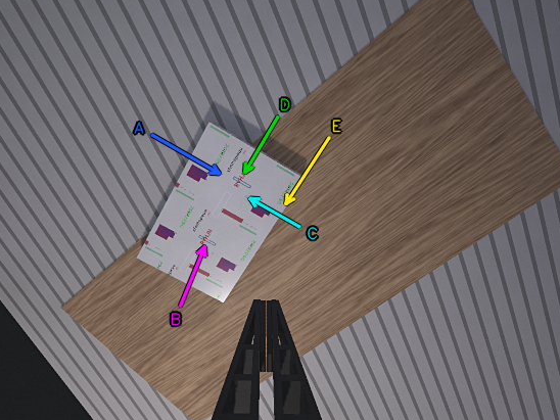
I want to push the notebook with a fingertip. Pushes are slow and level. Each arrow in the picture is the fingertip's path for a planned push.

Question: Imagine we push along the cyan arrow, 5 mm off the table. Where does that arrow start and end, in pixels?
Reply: From (299, 226) to (250, 198)

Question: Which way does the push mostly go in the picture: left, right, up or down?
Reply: left

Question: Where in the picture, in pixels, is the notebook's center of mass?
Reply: (217, 217)

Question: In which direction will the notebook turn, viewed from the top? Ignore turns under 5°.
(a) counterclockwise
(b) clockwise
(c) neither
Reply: a
